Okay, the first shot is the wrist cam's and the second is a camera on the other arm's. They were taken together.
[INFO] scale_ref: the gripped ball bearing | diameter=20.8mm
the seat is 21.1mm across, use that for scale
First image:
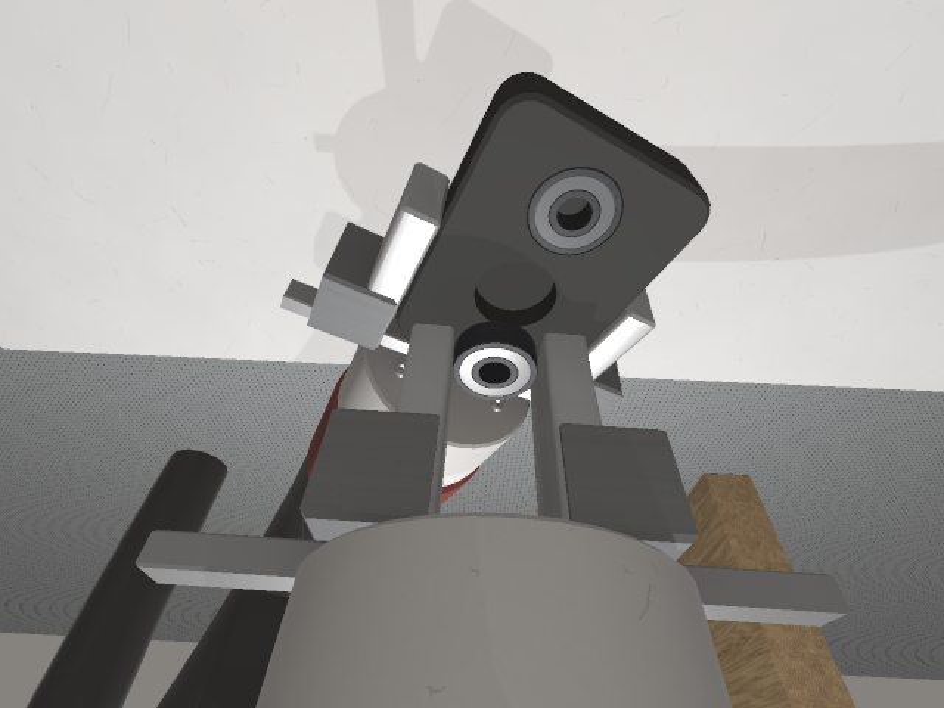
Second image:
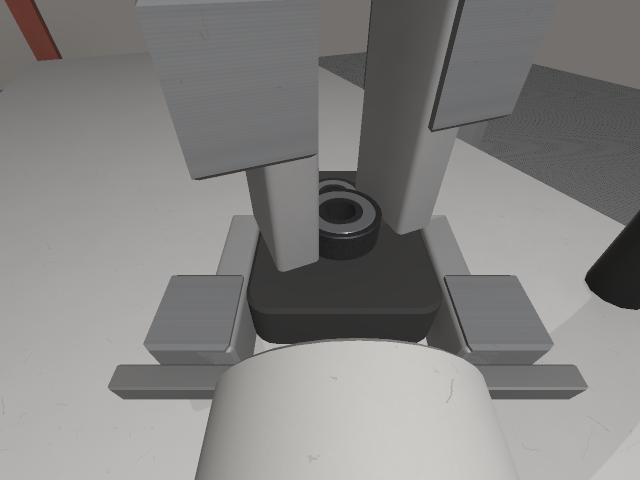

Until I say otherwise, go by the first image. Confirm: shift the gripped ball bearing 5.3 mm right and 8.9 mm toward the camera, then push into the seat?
Yes. It's already straight, so go ahead.
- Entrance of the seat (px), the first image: (515, 296)
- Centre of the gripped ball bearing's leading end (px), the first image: (495, 352)
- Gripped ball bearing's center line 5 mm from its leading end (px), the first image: (494, 366)
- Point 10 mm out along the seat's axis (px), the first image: (516, 321)
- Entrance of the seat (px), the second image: (336, 237)
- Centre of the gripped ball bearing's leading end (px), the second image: (339, 232)
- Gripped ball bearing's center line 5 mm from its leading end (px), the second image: (339, 217)
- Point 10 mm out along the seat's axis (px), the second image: (337, 212)
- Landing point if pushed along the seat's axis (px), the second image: (337, 261)
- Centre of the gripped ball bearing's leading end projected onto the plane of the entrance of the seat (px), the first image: (495, 323)
